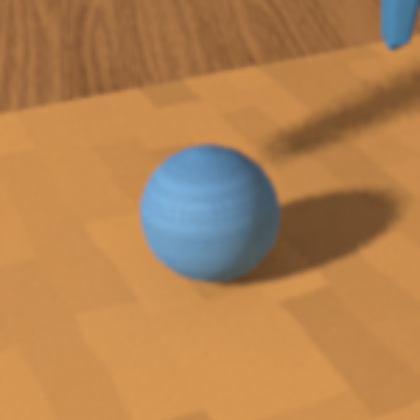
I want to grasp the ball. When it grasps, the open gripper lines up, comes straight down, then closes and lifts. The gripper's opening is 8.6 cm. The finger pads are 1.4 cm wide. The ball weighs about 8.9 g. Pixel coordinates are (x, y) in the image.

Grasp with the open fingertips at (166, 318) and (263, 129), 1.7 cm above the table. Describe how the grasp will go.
It's held firmly, and lifts cleanly.
